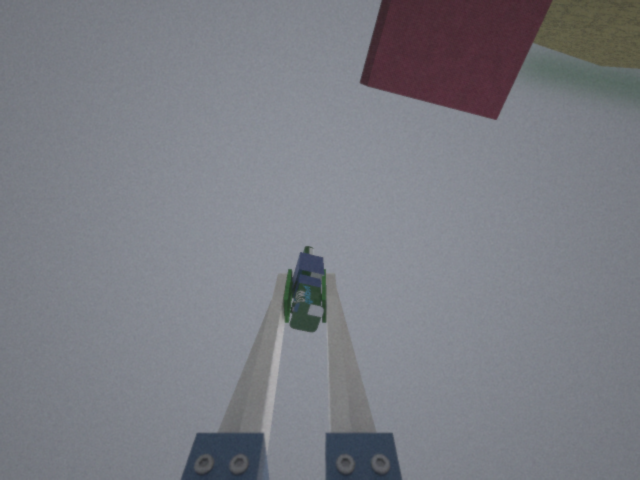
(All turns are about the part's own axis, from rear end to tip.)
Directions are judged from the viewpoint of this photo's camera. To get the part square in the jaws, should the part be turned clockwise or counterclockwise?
counterclockwise
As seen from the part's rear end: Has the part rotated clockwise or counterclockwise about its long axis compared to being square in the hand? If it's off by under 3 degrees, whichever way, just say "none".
clockwise
